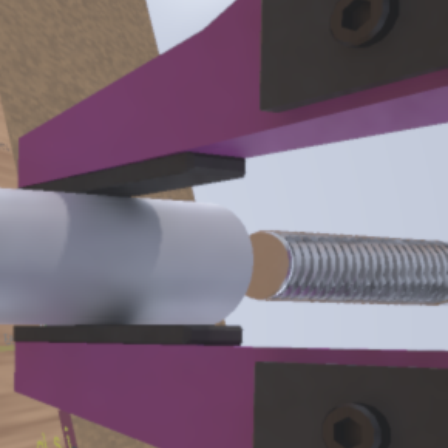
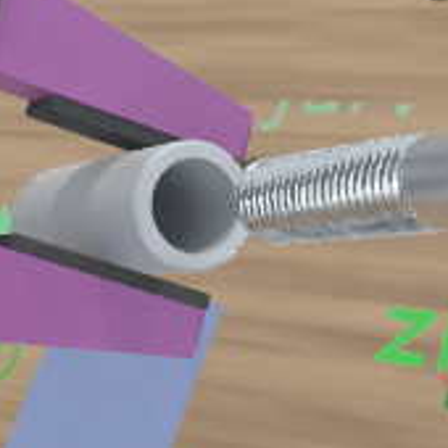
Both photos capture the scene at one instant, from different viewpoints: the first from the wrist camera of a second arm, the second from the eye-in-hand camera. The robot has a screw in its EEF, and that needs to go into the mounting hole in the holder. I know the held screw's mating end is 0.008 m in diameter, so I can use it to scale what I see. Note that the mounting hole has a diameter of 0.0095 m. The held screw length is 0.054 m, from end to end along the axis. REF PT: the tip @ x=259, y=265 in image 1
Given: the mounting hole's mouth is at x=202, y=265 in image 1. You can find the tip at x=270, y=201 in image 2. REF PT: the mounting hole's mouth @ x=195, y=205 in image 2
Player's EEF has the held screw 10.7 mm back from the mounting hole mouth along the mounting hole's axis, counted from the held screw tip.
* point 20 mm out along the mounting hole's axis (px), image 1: x=341, y=271
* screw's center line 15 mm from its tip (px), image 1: x=356, y=269
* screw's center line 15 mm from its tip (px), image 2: x=355, y=191
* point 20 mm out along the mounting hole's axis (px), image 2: x=295, y=193
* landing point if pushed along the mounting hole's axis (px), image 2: x=218, y=207
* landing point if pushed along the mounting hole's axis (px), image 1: x=183, y=261

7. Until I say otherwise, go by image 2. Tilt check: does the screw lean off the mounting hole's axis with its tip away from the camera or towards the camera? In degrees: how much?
0°

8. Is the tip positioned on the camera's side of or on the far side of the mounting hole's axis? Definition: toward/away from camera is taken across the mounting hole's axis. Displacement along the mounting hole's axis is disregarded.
far side

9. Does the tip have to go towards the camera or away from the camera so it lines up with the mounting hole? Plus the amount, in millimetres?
2 mm towards
